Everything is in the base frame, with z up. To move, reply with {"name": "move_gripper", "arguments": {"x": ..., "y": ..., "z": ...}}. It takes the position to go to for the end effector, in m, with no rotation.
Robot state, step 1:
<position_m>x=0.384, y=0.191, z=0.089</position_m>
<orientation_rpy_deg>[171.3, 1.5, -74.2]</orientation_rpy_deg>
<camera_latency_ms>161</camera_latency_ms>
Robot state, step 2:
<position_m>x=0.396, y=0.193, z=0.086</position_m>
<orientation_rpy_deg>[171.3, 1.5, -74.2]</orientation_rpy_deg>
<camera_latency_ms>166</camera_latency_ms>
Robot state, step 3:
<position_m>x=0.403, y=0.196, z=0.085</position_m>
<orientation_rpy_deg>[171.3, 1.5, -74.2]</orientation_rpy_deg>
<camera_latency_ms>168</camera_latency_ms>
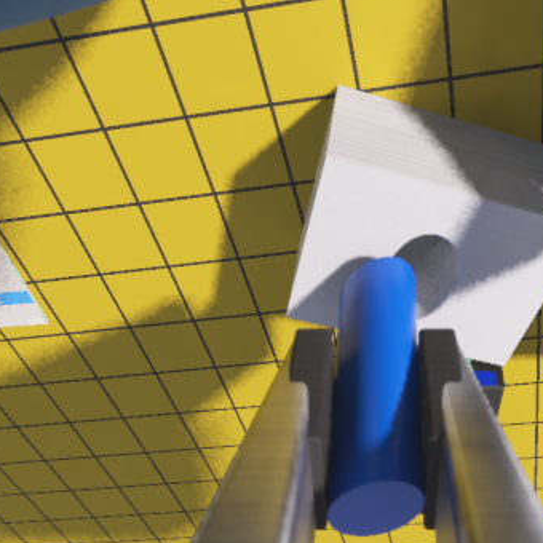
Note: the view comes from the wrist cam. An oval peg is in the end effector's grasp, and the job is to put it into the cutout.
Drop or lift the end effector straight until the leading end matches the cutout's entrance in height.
{"name": "move_gripper", "arguments": {"x": 0.403, "y": 0.196, "z": 0.081}}
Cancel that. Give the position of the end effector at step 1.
x=0.384, y=0.191, z=0.089
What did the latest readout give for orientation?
[171.3, 1.5, -74.2]
